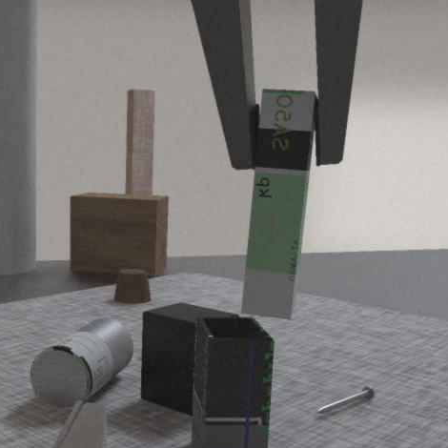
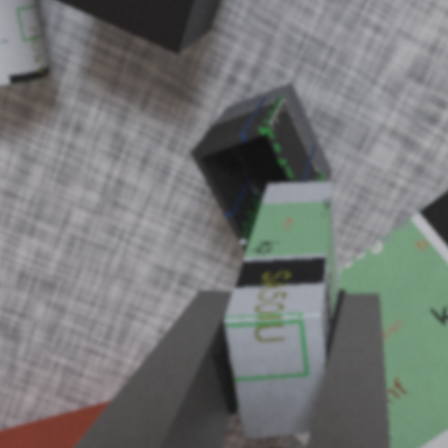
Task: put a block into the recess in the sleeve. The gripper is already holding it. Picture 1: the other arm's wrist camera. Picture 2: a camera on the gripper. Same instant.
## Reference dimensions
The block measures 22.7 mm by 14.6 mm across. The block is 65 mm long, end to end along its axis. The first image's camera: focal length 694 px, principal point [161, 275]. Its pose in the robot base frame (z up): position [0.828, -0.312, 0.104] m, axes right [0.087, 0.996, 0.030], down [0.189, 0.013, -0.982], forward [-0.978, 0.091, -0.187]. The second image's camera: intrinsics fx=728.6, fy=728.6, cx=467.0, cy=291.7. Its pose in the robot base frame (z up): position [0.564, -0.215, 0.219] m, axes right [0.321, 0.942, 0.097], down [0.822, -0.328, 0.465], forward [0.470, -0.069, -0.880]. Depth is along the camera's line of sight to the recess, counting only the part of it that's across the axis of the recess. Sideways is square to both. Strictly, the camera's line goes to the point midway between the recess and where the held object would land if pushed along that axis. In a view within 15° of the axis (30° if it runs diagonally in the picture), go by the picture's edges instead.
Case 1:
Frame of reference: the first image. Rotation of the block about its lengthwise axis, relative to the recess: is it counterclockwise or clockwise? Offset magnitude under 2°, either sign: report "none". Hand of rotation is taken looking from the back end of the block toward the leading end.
Clockwise
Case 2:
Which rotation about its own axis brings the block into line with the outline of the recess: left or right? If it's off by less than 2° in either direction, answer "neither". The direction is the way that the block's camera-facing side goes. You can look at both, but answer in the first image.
Right
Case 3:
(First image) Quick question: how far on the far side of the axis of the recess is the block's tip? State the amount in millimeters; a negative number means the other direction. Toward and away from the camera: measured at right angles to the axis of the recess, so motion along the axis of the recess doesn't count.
-7
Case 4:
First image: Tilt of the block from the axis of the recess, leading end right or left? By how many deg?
2° left
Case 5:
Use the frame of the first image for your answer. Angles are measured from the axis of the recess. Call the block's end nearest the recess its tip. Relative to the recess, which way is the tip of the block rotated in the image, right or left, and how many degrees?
Left, 2 degrees
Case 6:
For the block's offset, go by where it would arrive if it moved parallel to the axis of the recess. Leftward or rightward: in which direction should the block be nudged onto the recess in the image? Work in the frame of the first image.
Leftward
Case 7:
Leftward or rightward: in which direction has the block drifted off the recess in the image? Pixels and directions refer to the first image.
Rightward
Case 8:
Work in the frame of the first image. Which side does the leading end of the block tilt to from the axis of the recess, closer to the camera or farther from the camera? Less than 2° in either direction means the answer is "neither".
neither
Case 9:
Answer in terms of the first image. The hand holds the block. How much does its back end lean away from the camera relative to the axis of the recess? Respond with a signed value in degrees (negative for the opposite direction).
1
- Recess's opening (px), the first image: [233, 327]
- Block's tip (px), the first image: [269, 309]
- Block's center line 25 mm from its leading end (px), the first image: [277, 229]
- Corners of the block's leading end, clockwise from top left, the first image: [250, 299], [295, 304], [290, 320], [240, 313]
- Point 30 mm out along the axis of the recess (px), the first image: [237, 236]
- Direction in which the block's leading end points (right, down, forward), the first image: [-0.07, 0.98, 0.18]
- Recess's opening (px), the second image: [257, 192]
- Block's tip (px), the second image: [305, 227]
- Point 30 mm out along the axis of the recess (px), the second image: [234, 242]
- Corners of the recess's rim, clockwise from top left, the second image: [200, 157], [265, 133], [310, 224], [248, 247]
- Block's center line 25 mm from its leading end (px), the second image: [298, 272]
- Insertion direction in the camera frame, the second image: [-0.10, -0.47, 0.88]
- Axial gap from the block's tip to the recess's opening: 9 mm
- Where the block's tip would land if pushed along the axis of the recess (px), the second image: [308, 214]
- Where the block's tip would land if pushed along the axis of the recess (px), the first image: [267, 335]
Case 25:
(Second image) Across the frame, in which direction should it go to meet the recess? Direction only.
left
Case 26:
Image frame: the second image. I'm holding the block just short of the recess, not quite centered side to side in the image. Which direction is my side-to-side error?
Rightward.
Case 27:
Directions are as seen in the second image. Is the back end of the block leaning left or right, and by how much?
Right, 2°
